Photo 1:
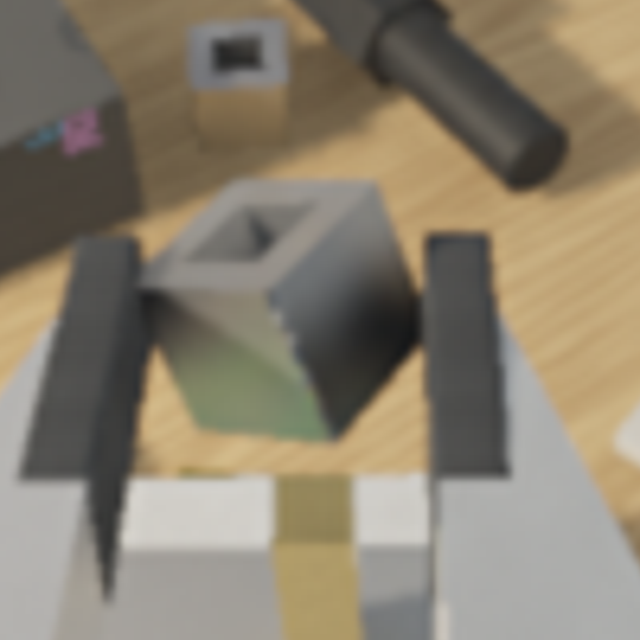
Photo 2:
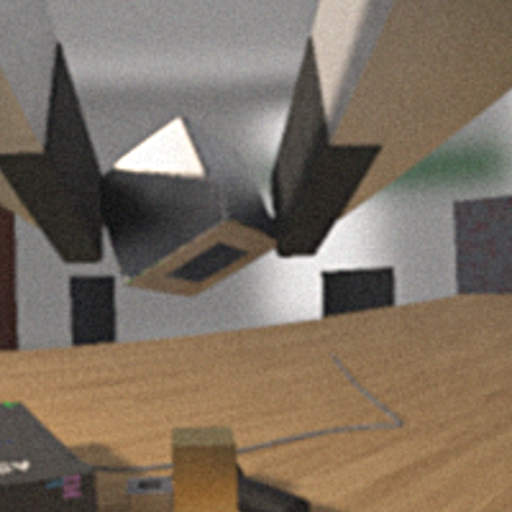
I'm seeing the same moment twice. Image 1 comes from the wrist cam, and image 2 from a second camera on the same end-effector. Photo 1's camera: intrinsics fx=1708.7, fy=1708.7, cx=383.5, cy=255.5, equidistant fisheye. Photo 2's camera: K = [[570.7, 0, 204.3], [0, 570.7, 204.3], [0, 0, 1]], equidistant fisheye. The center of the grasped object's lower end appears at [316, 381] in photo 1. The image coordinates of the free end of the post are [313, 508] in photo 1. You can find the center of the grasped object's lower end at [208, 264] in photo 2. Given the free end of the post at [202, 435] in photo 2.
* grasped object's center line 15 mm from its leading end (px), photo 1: [267, 272]
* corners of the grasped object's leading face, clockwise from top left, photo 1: [296, 322], [440, 329], [338, 448], [192, 432]
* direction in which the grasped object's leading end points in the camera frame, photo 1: [0.34, 0.83, 0.44]
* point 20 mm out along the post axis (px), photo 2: [199, 325]
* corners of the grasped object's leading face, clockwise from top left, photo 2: [122, 286], [229, 218], [285, 243], [192, 298]
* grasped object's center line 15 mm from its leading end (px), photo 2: [178, 191]
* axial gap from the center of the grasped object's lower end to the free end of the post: 30 mm
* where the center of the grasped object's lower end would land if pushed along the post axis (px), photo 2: [213, 437]
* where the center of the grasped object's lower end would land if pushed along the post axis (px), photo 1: [326, 517]

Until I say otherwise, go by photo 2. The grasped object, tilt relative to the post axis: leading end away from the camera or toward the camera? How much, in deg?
toward, 22 degrees

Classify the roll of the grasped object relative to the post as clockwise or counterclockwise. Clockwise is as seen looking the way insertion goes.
clockwise

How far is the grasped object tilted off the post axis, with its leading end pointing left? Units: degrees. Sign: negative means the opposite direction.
-19

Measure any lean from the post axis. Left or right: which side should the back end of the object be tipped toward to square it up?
Right

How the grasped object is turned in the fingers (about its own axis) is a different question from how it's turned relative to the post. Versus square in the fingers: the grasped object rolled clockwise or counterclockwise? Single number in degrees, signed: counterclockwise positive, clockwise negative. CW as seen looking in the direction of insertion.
-34

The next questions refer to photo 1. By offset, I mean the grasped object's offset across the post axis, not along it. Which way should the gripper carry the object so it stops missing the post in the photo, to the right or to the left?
It should carry it to the left.
